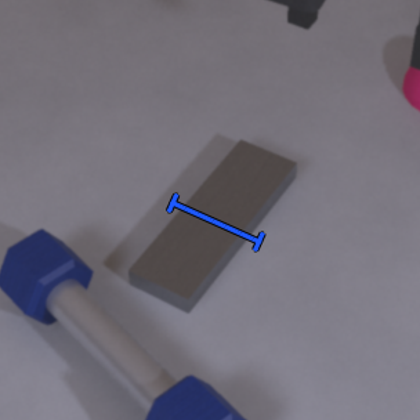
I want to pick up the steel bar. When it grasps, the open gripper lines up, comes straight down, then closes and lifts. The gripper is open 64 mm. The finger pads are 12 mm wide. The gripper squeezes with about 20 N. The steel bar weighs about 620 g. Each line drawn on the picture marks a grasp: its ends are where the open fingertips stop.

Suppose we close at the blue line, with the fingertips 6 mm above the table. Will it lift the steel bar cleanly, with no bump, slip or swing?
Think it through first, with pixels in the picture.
Open fingertips: [172, 203] and [258, 241]
Way in: clear.
The fingers overlap it by 8 mm from their tips.
Width at the pads: 42 mm
Once gripped, the pads press on it head-on.
Weight: about 620 g
Center of mass: [216, 221], 1 mm horizontally from the middle of where it's gripped
The pads can hold that.
Answer: Yes.
